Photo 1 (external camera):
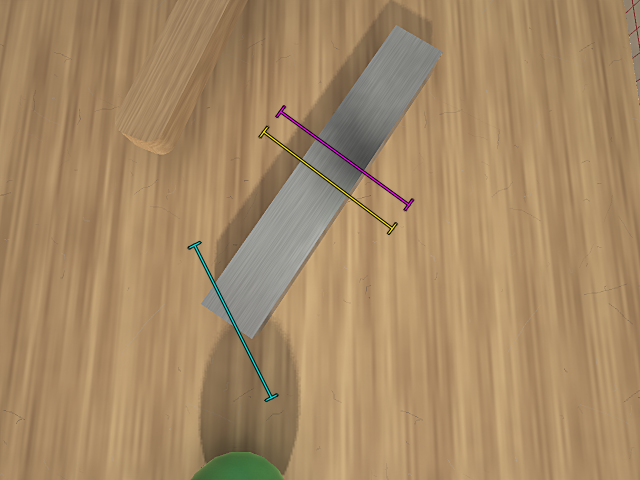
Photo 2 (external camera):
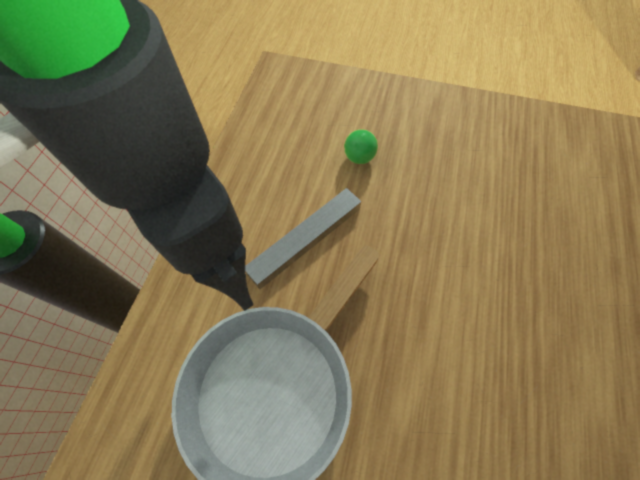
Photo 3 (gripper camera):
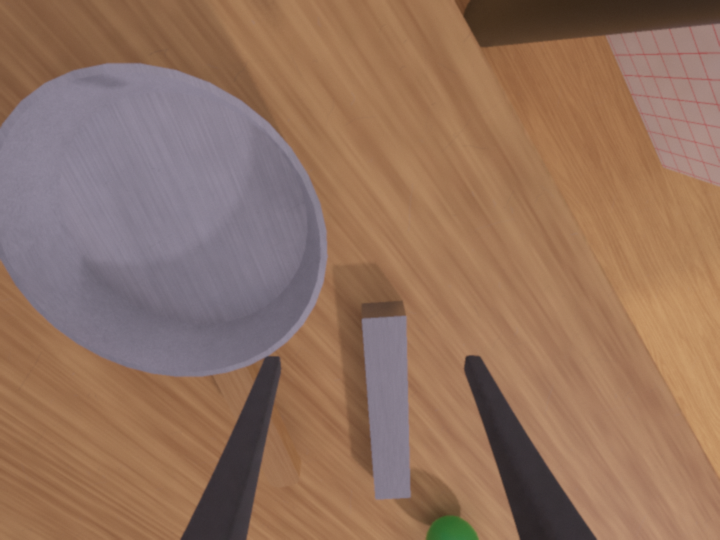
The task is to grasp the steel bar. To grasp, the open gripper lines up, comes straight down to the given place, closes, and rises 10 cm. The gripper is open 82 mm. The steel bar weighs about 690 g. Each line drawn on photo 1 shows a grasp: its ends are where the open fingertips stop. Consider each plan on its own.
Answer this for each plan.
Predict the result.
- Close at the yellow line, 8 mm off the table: It's held firmly, and lifts cleanly.
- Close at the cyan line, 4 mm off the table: It slips out as the fingers close.
